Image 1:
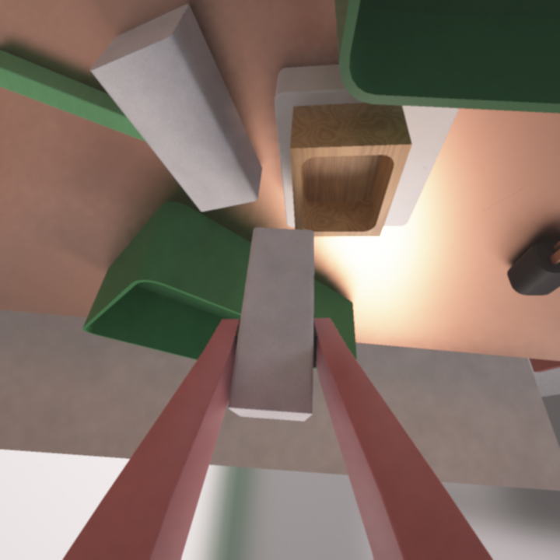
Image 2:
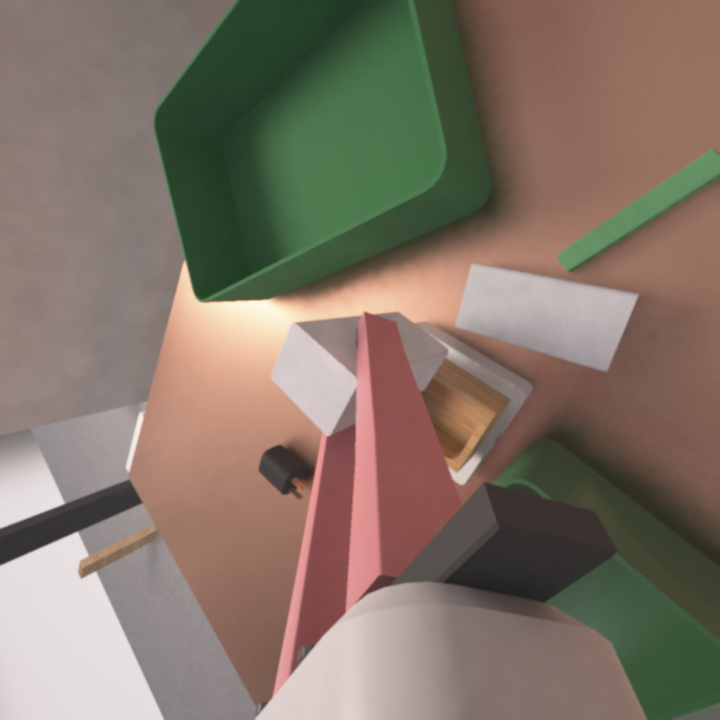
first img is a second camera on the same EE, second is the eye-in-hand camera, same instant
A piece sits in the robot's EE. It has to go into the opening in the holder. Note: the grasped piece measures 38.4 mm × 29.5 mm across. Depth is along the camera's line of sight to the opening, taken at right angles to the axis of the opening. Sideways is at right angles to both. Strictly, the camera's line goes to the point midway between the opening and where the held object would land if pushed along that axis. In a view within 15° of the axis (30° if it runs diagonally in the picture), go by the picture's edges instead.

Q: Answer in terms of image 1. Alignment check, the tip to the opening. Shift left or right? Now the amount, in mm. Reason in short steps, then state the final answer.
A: Tip at (283, 251), opening at (342, 199)
Gap along the axis ≈ 9.2 mm
Pushed straight in, it lands at (284, 238)
Its miss has a component of 56.6 px left
Scale that way ≈ 2.0 px/mm
Offset = 56.6 / 2.0 = 28.3 mm
Final answer: Right, 28.3 mm
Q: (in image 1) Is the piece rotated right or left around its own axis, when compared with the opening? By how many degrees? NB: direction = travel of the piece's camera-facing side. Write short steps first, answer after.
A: Across its tip, its midline runs from (255, 250) to (311, 253)
Matched to the opening, that would run from (256, 251) to (311, 251)
So it's rolled about 5° right
Final answer: Right, 5°
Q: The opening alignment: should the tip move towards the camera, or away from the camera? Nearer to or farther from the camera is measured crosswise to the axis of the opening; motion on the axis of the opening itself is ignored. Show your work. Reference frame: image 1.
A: Image 1: tip at (283, 251), opening at (342, 199)
Image 2: tip at (409, 350), opening at (435, 415)
Let g be the gap along the axis, d the offset away from image 1's camera, and s the offset to the right in image 1
s ≈ -28.3 mm
In image 1 it looks 23.4 mm out along the axis: 0.71 g + 0.7 d + 0.1 s = 23.4
In image 2 it looks -37.2 mm across the axis (down is positive): -0.92 d + 0.4 s = -37.2
Solving: g = 9.2 mm, d = 28.1 mm
Final answer: Towards
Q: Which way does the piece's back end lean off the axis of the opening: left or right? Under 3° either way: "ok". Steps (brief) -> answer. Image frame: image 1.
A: Tip at (283, 251)
50 mm back along its center line: (276, 343)
If it were straight, that would be at (276, 343)
The difference has a component of 0.0 px right
At about 2.22 px/mm, that's 0.0 / 2.22 = 0.0 mm
Its back end leans asin(0.0 / 50) = 0° that way
Final answer: ok
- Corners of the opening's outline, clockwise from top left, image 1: (300, 157), (397, 154), (373, 231), (302, 231)
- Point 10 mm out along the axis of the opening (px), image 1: (343, 216)
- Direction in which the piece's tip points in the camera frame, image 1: [0.07, -0.87, 0.49]
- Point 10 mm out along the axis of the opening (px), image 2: (427, 420)
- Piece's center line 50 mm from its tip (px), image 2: (355, 366)
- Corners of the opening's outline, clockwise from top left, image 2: (417, 368), (485, 414), (454, 463), (393, 416)
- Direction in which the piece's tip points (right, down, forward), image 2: [0.59, -0.16, 0.79]
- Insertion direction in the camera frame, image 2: [0.59, -0.16, 0.79]
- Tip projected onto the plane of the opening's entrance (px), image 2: (417, 348)
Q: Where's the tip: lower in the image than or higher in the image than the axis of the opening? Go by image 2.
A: Higher
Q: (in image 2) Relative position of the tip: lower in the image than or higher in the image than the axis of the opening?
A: Higher
